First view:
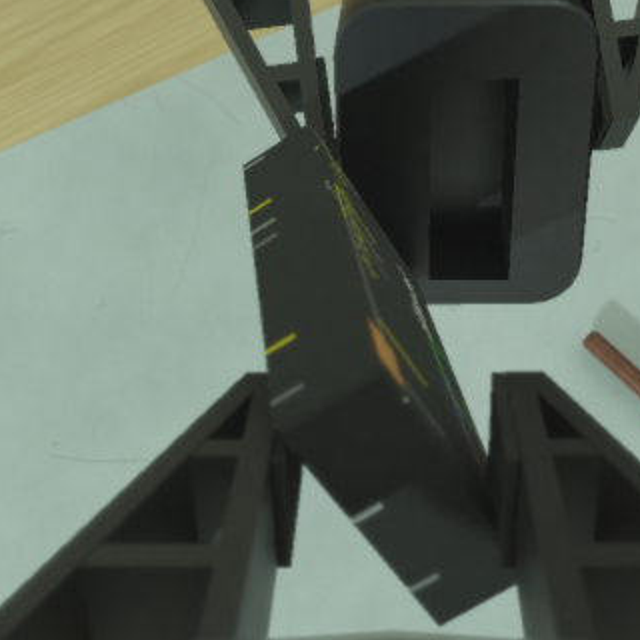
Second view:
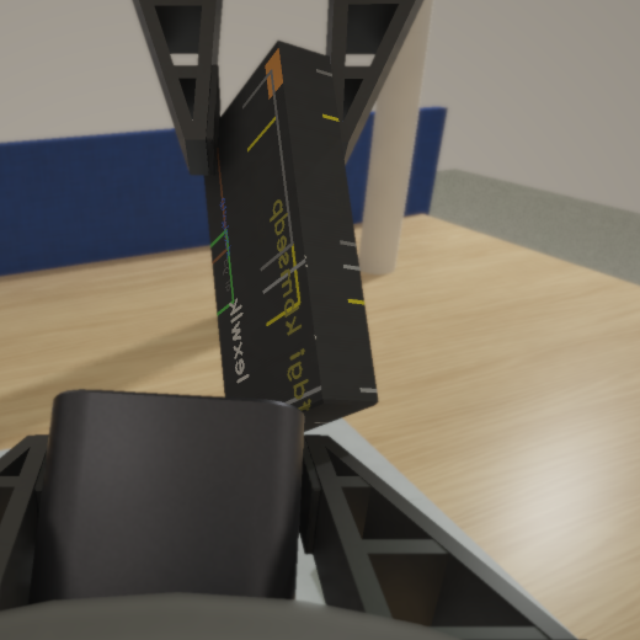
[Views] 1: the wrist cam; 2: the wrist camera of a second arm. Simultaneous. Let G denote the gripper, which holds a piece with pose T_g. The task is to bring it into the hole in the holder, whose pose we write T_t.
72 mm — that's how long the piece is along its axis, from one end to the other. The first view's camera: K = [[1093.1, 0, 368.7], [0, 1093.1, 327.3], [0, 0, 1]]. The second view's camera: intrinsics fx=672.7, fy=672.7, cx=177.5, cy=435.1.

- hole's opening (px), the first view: (471, 184)
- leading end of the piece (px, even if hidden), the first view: (333, 224)
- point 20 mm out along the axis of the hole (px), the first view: (481, 237)
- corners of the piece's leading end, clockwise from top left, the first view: (247, 165), (308, 126), (411, 279), (355, 313)
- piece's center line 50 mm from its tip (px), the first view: (381, 394)
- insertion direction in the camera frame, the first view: [0.02, -0.49, 0.87]
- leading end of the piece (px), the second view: (297, 425)
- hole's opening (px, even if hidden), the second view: (180, 431)
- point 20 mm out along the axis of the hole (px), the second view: (189, 330)
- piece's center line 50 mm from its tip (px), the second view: (270, 192)
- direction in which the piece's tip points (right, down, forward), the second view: [0.08, 0.98, -0.20]
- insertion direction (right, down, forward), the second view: [-0.08, 0.98, -0.19]
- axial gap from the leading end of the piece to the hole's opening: 0.4 cm
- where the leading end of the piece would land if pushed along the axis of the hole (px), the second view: (296, 443)
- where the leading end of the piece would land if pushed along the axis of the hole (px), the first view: (334, 215)
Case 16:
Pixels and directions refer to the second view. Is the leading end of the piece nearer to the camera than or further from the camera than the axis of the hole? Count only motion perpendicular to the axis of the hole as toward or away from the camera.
further
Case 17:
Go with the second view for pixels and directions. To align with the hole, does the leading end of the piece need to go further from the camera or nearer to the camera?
nearer
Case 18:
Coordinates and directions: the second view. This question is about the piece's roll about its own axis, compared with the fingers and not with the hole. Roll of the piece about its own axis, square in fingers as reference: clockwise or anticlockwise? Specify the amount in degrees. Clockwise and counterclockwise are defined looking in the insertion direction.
anticlockwise, 30°
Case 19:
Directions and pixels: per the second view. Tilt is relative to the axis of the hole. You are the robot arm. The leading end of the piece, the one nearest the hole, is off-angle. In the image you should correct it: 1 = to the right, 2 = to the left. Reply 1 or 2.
2
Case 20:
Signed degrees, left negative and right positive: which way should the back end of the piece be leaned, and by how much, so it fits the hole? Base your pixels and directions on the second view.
+9°
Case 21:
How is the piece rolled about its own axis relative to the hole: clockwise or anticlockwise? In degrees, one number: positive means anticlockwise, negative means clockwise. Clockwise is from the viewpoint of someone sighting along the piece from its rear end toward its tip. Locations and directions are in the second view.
30
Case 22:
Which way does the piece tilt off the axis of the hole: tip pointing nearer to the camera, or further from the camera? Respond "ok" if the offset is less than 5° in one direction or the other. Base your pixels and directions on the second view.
ok
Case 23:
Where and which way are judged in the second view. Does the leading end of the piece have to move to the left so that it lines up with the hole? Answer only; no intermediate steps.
yes
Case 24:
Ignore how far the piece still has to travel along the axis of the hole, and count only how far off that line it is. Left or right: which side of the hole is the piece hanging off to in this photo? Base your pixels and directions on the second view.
right
